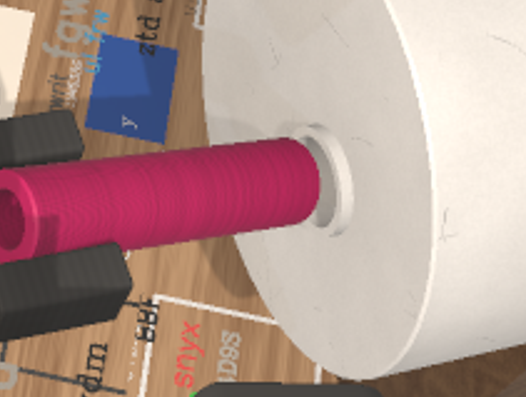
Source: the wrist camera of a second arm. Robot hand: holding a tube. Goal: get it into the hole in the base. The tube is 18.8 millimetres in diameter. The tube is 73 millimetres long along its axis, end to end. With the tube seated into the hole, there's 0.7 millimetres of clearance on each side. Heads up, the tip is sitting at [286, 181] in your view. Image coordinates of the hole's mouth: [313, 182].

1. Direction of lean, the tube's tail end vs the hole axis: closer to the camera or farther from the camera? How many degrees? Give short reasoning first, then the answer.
If it were straight, the tube would be seen about 66° from end-on
It's seen about 44° from end-on
Its tail end leans 66 - 44 = 22° closer to the camera, so its tip points farther from the camera
Final answer: Closer, 22°

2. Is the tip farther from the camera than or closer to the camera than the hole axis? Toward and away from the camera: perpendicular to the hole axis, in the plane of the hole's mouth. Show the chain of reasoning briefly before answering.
Tip at [286, 181], hole at [313, 182]
Gap along the axis ≈ 7.7 mm
Pushed straight in, it lands at [319, 174]
Its miss has a component of 7.9 px closer to the camera
Scale that way ≈ 2.06 px/mm
Offset = 7.9 / 2.06 = 3.8 mm
Final answer: Closer

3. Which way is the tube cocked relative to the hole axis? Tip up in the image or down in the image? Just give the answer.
Down

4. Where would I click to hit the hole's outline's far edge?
[293, 185]

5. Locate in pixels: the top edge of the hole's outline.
[303, 136]

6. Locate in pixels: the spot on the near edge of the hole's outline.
[334, 177]

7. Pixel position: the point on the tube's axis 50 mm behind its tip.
[102, 206]

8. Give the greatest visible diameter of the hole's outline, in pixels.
94 px

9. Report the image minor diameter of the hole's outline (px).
41 px

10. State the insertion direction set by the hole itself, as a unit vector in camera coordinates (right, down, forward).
[0.97, -0.19, 0.17]

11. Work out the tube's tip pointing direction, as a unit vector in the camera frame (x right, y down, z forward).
[0.85, -0.11, 0.52]

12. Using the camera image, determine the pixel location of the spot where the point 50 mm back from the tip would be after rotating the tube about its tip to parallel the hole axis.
[62, 227]

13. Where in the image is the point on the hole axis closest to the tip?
[280, 188]
